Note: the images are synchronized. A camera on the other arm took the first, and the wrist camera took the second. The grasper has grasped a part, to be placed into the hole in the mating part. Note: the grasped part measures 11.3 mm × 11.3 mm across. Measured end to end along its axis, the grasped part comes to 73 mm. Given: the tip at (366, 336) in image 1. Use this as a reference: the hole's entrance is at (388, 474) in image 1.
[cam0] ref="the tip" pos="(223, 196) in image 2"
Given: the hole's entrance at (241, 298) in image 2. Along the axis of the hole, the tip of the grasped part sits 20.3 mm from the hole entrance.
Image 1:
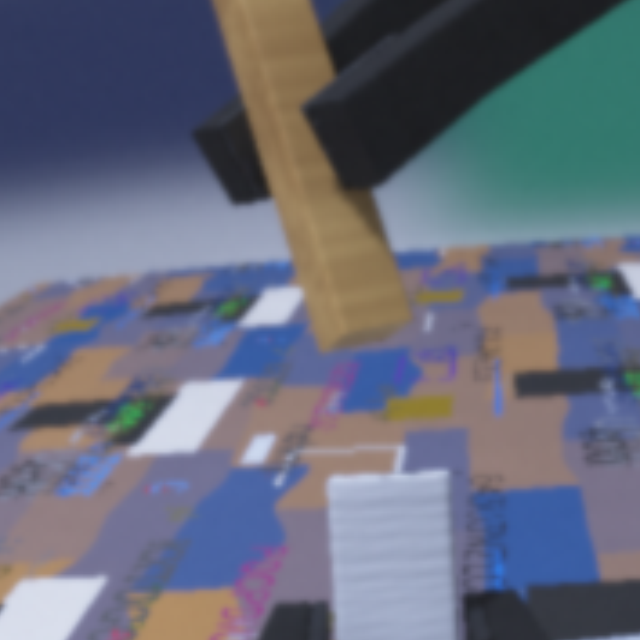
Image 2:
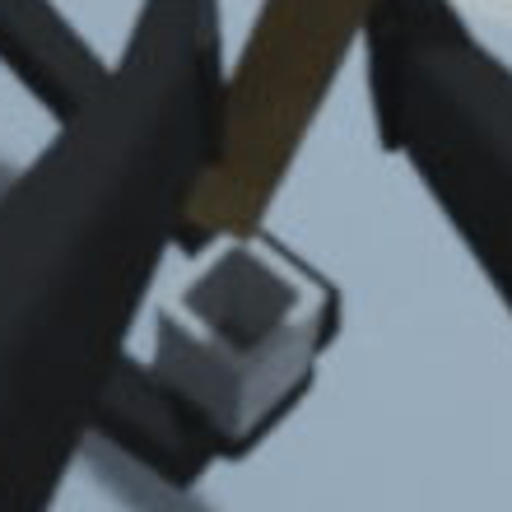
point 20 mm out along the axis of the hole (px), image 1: (379, 341)
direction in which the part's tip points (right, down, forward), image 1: [0.28, 0.96, -0.10]
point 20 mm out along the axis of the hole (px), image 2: (249, 236)
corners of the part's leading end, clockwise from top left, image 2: (197, 149), (275, 182), (250, 245), (170, 211)
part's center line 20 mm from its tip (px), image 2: (265, 108)
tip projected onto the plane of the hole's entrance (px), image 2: (216, 261)
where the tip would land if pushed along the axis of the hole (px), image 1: (375, 476)

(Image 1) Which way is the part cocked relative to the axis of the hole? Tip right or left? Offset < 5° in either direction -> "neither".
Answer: right

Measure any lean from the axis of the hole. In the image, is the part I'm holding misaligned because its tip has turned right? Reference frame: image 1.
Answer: Yes

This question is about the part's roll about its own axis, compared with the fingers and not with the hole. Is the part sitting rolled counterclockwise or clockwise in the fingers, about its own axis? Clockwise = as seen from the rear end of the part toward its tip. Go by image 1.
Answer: clockwise

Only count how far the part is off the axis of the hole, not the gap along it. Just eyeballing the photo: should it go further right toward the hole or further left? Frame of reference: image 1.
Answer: It should go further right.

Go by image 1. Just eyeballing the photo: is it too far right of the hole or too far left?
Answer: It's too far left.

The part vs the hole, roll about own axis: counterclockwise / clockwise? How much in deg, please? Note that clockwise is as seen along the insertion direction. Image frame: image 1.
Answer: 23° counterclockwise

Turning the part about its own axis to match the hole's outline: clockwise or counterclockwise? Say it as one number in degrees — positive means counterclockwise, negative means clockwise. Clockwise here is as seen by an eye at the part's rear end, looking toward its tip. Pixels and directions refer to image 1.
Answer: -23

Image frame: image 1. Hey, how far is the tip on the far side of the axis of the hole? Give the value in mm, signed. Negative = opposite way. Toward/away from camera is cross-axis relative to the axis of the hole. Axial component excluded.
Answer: -6.3

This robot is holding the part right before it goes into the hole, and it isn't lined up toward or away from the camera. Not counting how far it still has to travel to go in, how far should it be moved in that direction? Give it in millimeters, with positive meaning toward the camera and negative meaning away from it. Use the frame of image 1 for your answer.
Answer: -6.3 mm

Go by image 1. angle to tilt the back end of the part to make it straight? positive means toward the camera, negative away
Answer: +5°
